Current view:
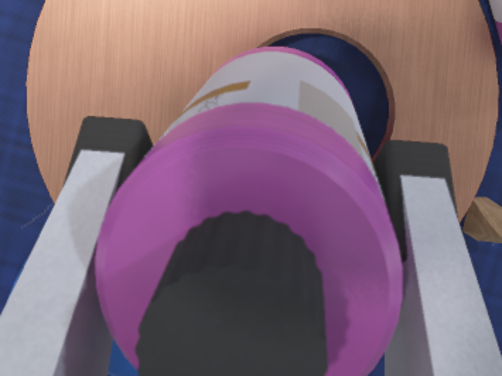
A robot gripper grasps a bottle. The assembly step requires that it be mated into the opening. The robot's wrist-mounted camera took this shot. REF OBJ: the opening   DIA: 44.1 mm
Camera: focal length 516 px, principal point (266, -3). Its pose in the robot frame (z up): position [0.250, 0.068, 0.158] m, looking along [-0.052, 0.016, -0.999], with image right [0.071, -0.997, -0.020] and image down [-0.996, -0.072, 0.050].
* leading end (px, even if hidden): (275, 123)
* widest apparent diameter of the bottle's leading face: 144 px
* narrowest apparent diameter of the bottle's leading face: 139 px
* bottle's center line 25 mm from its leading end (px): (267, 161)
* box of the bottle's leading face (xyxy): [204, 52, 347, 193]
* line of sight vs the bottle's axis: 18°
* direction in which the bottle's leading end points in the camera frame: [0.08, -0.07, 0.99]
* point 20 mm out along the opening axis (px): (316, 134)
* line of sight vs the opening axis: 16°
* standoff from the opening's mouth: 11 mm
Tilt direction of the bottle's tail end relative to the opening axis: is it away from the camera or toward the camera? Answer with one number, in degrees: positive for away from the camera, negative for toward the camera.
1
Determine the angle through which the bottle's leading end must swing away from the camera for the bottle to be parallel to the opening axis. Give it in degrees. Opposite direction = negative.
1
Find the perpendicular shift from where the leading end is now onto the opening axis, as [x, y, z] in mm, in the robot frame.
[0.8, -10.0, 0.0]
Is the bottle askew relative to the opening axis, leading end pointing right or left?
right
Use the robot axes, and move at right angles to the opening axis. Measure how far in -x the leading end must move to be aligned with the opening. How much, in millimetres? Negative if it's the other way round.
-1
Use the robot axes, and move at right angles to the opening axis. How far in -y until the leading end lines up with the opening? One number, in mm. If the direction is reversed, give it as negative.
10
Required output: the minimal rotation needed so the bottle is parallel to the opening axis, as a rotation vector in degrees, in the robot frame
[3, 1, 0]
